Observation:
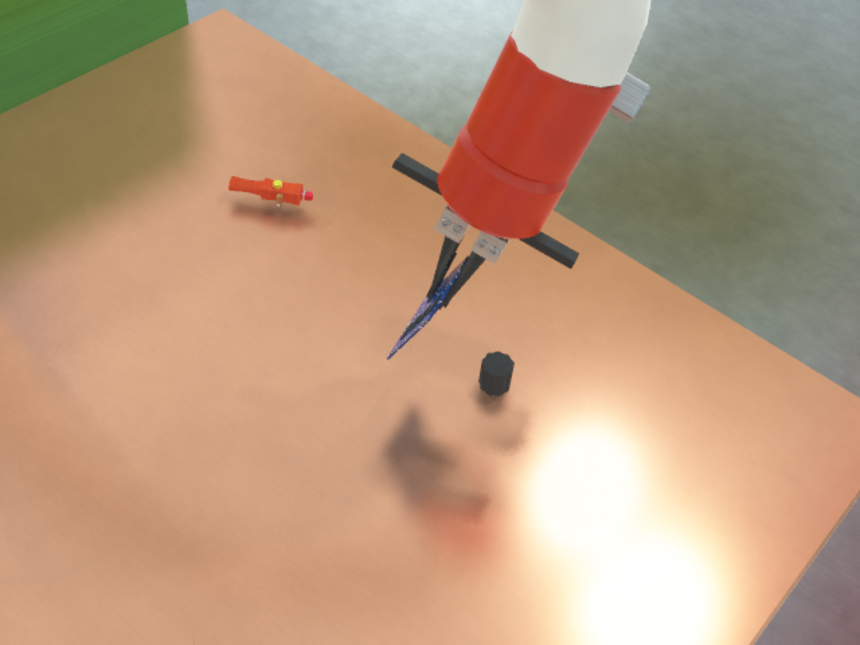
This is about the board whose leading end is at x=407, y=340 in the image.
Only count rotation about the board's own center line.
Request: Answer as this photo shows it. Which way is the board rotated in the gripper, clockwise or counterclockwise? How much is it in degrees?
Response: clockwise, 11°

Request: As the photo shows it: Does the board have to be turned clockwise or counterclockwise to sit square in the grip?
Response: counterclockwise

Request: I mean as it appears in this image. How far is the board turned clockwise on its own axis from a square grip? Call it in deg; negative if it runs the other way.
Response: 11
